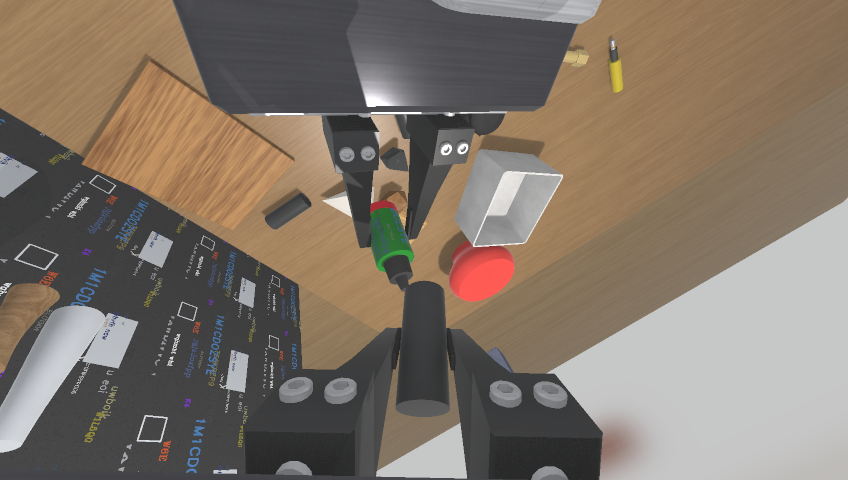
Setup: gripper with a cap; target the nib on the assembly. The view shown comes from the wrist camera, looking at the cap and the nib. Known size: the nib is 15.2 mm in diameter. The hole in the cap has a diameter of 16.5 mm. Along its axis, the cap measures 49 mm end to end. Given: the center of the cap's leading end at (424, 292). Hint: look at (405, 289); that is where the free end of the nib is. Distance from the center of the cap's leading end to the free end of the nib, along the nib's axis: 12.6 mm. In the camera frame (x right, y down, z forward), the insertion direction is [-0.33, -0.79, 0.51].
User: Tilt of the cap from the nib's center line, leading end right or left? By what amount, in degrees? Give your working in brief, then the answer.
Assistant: Leading end at (424, 292)
30 mm back along its center line: (423, 354)
If it were straight, that would be at (448, 355)
The difference has a component of 22.8 px left
At about 2.44 px/mm, that's 22.8 / 2.44 = 9.3 mm
Its tail end leans asin(9.3 / 30) = 18° that way, so its leading end points right
Final answer: Right, 18°
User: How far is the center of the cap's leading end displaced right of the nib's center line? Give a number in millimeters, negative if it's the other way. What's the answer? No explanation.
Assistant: 8.7
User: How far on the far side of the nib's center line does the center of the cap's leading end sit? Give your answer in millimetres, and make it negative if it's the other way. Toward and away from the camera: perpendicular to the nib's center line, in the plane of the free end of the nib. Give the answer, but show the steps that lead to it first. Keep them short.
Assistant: Leading end at (424, 292), nib at (405, 289)
Gap along the axis ≈ 12.6 mm
Pushed straight on, it lands at (416, 270)
Its miss has a component of 14.1 px toward the camera
Scale that way ≈ 0.78 px/mm
Offset = 14.1 / 0.78 = 18.1 mm
Final answer: -18.1
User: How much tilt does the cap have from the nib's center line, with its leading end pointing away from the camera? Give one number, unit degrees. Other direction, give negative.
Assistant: 17
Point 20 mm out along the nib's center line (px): (416, 323)
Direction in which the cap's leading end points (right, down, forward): [0.01, -0.69, 0.73]
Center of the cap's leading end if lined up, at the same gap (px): (412, 310)
